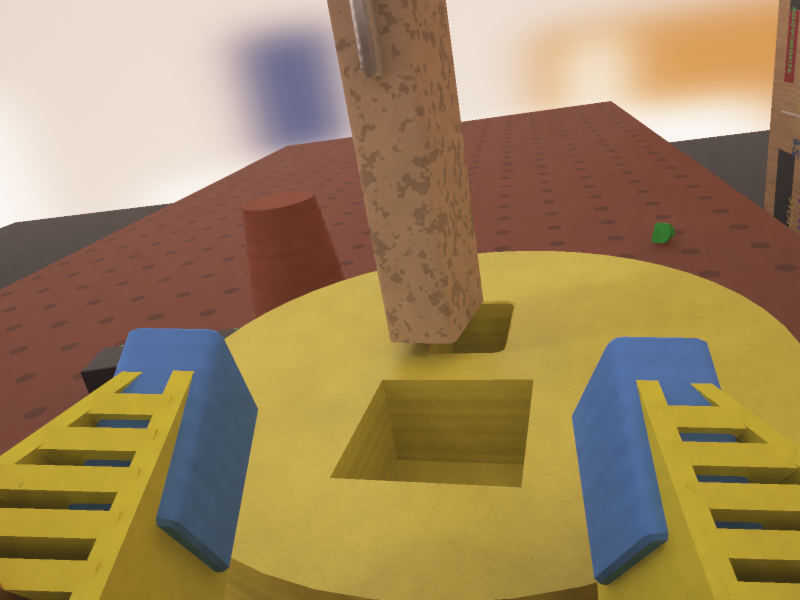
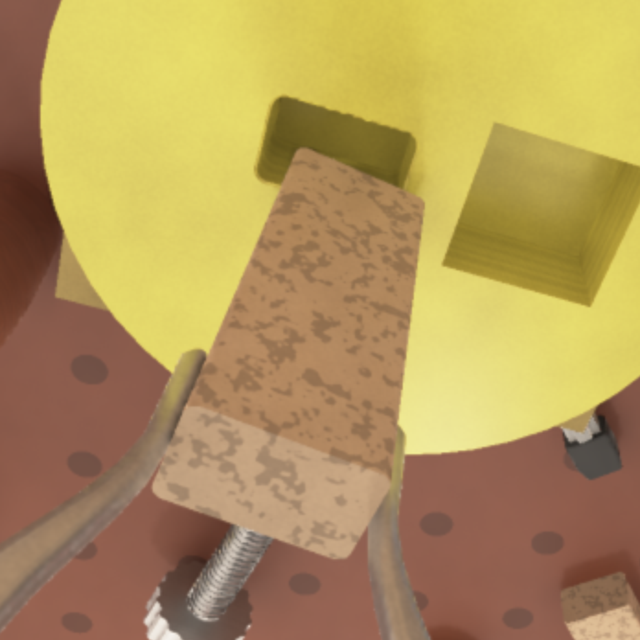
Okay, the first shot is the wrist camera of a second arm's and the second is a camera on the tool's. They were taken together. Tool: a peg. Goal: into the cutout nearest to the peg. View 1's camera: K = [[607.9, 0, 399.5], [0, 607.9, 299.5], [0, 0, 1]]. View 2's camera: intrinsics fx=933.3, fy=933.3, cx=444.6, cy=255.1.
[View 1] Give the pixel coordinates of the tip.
(438,319)
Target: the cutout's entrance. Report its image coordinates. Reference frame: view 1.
(473,325)
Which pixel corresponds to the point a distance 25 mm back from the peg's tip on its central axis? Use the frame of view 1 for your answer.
(424,223)
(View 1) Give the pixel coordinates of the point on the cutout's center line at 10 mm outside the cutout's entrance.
(468,289)
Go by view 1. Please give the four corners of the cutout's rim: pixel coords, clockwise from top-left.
(448,303), (514,301), (503,351), (426,352)
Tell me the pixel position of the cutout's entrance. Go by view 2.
(336,158)
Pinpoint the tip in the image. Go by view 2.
(348,207)
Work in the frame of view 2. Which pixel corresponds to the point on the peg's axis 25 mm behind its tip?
(329,273)
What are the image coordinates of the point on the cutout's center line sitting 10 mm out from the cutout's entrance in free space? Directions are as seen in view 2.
(330,180)
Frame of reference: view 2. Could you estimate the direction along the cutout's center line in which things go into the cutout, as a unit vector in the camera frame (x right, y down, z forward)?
[0.01, -0.49, 0.87]
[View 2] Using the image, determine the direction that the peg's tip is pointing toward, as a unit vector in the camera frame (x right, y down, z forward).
[0.04, -0.50, 0.87]
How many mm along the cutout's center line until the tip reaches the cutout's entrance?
4.3 mm
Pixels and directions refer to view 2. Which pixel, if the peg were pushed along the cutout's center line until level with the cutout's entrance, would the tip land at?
(350,198)
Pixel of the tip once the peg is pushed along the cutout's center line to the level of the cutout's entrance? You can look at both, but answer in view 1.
(441,334)
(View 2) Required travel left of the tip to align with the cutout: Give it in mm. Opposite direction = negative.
4.5
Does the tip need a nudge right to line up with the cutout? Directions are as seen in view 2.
no
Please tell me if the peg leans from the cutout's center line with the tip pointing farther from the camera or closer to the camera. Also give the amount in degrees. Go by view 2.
1° closer
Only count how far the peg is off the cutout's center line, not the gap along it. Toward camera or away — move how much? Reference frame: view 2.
7.7 mm toward the camera.
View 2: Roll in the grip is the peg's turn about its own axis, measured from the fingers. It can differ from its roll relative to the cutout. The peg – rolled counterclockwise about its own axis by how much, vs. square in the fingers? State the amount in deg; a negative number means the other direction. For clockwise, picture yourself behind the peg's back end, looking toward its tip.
0
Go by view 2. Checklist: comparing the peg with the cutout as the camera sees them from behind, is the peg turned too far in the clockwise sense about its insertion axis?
Yes
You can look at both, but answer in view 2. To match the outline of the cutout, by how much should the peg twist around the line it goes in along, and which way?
Anticlockwise, 7°.
